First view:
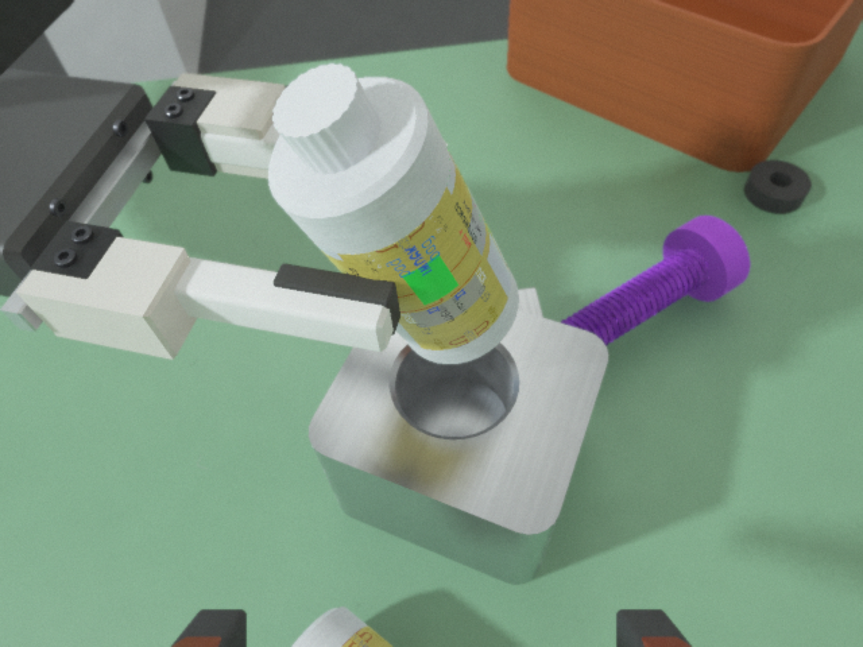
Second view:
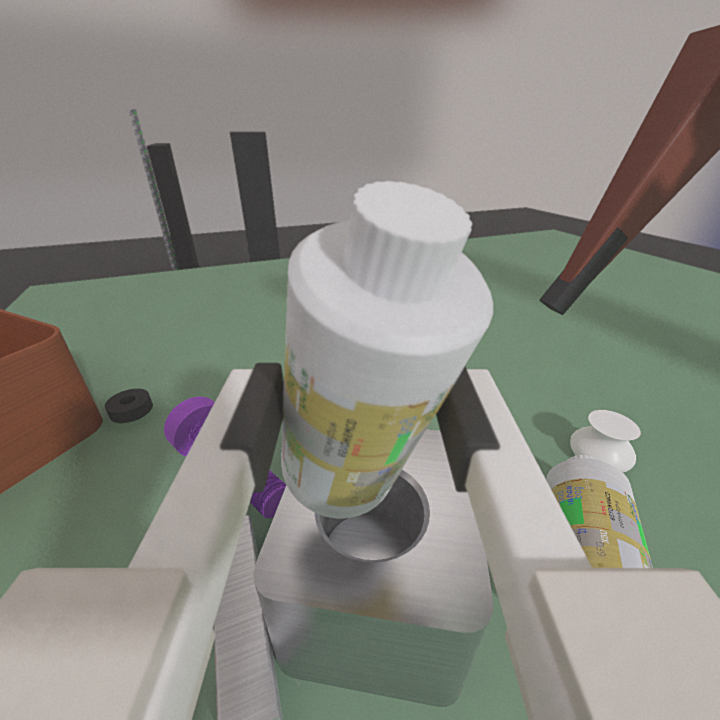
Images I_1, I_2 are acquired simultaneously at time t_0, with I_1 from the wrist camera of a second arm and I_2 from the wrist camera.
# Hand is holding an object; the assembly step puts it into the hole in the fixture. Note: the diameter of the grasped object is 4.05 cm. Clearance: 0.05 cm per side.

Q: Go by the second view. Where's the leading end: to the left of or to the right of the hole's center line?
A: left
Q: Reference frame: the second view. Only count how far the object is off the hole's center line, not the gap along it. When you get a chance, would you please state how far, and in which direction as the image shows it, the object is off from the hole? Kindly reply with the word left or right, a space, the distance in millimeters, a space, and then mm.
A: left 12 mm
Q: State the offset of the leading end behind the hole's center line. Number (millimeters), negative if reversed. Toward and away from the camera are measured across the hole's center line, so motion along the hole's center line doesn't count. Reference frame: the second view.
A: 0
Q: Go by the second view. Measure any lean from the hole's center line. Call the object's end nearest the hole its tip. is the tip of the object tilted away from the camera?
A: yes
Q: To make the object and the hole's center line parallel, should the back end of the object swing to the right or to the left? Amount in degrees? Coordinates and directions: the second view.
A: left, 10°
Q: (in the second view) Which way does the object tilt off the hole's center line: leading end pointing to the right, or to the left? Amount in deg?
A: left, 10°
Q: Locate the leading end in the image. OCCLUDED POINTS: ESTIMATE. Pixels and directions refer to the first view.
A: [460, 309]
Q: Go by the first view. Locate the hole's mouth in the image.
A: [454, 379]
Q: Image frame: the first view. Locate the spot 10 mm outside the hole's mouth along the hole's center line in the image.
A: [453, 364]
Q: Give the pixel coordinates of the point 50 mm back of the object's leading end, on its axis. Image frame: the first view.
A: [399, 222]
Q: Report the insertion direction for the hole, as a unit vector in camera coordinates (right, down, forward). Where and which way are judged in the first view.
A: [0.04, 0.57, 0.82]
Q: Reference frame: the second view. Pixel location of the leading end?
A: [338, 461]
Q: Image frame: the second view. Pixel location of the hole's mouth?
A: [371, 505]
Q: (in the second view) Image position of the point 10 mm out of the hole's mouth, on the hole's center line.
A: [372, 488]
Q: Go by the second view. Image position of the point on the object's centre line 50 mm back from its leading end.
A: [364, 375]
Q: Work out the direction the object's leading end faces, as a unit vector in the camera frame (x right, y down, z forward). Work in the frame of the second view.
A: [-0.17, 0.65, 0.74]
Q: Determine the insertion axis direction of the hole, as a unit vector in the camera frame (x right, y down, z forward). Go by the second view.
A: [0.00, 0.85, 0.53]
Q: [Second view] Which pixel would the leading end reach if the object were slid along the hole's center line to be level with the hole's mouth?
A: [340, 506]
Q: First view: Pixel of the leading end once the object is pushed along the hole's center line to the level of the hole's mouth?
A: [460, 350]
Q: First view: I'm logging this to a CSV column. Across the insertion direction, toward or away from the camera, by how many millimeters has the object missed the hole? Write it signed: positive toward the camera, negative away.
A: -12
